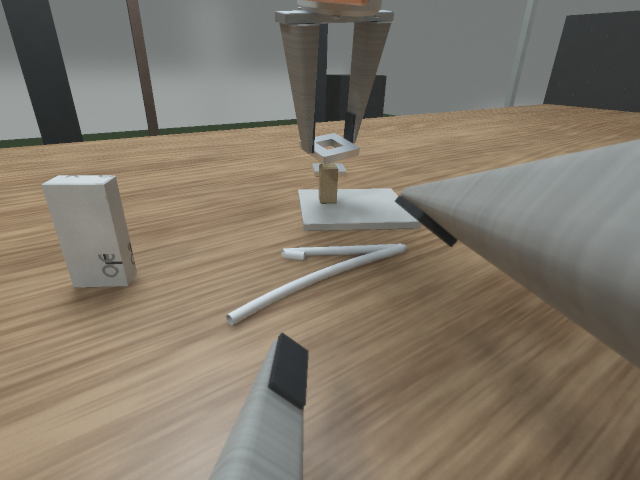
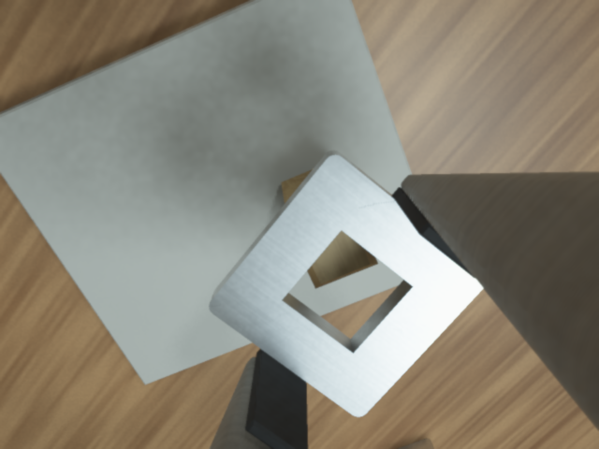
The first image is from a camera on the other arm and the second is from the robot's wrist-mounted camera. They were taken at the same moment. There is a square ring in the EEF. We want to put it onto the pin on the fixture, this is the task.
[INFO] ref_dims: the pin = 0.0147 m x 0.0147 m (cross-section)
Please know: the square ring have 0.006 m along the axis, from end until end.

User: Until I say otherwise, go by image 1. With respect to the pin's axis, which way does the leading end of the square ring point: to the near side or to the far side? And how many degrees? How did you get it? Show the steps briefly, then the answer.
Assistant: If it were straight, the square ring would be seen about 78° from end-on
It's seen about 66° from end-on
Its tail end leans 78 - 66 = 12° to the near side, so its leading end points to the far side
Answer: far side, 12°

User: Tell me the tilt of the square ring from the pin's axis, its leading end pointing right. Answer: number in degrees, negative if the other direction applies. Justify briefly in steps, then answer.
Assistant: Leading end at [328, 151]
10 mm back along its center line: [329, 139]
If it were straight, that would be at [329, 139]
The difference has a component of 0.4 px right
At about 1.21 px/mm, that's 0.4 / 1.21 = 0.3 mm
Its tail end leans asin(0.3 / 10) = 2° that way, so its leading end points left
Answer: -2

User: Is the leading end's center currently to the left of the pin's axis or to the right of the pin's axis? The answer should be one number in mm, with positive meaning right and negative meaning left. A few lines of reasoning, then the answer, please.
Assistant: Leading end at [328, 151], pin at [328, 165]
Gap along the axis ≈ 11.6 mm
Pushed straight on, it lands at [328, 165]
Its miss has a component of 0.1 px left
Scale that way ≈ 1.17 px/mm
Offset = 0.1 / 1.17 = 0.1 mm
Answer: -0.1

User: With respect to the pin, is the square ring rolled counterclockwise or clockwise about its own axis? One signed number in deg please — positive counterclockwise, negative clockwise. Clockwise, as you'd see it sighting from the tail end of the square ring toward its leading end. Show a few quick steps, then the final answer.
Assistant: Across its leading end, its midline runs from [310, 155] to [346, 147]
Matched to the pin, that would run from [306, 151] to [350, 151]
So it's rolled about 29° counterclockwise
Answer: 29

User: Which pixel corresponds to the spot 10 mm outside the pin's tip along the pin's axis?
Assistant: [328, 153]

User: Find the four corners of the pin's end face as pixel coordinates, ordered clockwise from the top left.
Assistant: [321, 163], [334, 163], [336, 166], [322, 166]

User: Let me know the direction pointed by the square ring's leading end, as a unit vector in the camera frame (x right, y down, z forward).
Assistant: [-0.05, 0.80, 0.60]

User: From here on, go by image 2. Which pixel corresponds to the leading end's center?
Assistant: [344, 281]

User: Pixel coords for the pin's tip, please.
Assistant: [335, 252]

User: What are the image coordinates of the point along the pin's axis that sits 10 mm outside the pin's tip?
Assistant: [343, 276]

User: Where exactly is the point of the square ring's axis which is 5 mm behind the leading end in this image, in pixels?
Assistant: [346, 290]

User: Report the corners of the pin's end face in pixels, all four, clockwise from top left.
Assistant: [300, 240], [352, 219], [370, 264], [320, 284]

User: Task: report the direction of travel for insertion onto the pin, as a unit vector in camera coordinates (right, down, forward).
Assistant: [-0.09, -0.42, 0.90]

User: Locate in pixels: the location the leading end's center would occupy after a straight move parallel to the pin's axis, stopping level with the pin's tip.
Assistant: [336, 253]

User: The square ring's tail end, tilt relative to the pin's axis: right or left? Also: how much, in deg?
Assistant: left, 2°

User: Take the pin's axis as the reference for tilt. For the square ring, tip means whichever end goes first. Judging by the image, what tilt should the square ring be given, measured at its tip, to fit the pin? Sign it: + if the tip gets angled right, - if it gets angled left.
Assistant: -2°
